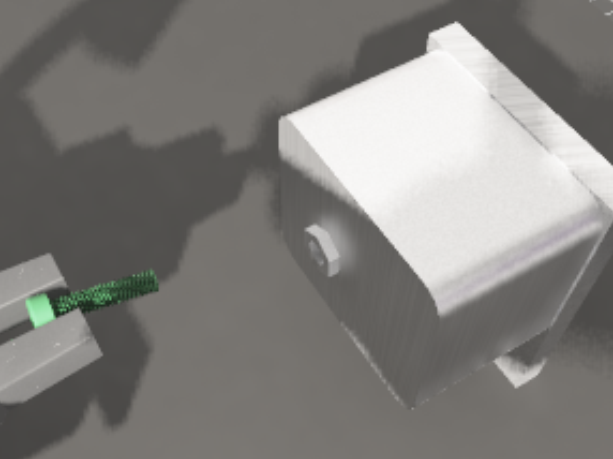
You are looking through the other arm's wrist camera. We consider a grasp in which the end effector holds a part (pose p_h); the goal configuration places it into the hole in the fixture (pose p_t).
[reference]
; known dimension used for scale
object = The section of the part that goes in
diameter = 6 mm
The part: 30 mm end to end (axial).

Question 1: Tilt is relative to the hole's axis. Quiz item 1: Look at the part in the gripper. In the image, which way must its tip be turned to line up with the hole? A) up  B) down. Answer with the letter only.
A
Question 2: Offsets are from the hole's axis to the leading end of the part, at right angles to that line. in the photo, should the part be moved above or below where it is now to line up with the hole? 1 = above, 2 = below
2
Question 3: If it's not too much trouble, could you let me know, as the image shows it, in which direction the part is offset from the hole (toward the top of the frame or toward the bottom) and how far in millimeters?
Toward the top of the frame, 12.1 mm
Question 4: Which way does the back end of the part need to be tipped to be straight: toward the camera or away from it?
The back end needs to be tipped away from the camera.
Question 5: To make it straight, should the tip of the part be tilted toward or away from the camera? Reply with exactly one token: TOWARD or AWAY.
TOWARD
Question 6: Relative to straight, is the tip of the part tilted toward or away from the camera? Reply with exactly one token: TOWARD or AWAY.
AWAY
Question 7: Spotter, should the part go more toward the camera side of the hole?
No
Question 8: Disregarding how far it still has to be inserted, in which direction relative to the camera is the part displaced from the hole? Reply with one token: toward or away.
toward
